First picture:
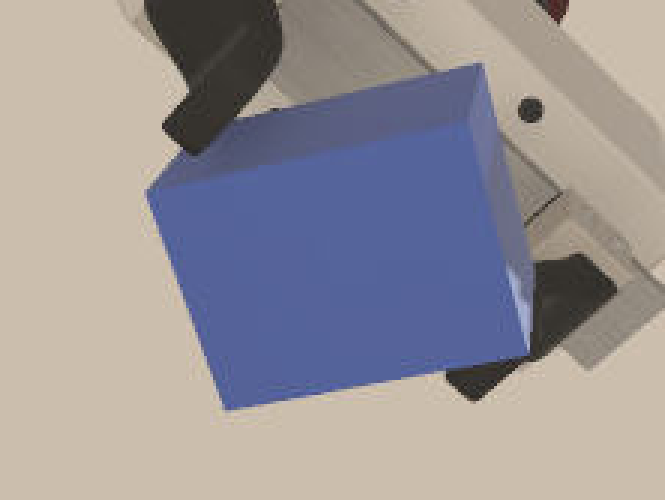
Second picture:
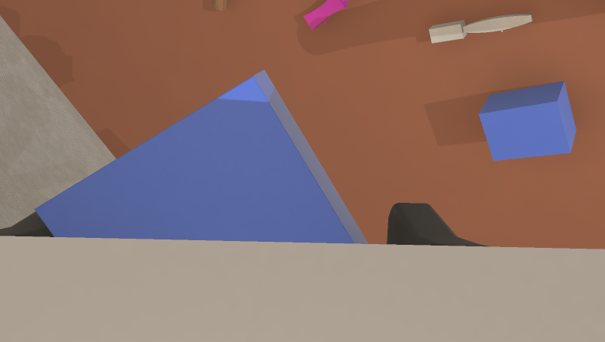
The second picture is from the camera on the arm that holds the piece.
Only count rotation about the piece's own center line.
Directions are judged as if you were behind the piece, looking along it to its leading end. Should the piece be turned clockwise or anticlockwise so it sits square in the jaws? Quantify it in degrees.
Clockwise, 31.8 degrees

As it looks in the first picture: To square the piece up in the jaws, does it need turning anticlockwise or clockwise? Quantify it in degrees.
Anticlockwise, 31.8 degrees

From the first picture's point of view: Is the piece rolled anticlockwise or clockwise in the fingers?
Clockwise

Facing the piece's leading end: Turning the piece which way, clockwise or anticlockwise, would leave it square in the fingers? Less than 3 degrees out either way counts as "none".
Anticlockwise

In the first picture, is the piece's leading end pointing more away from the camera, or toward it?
Toward
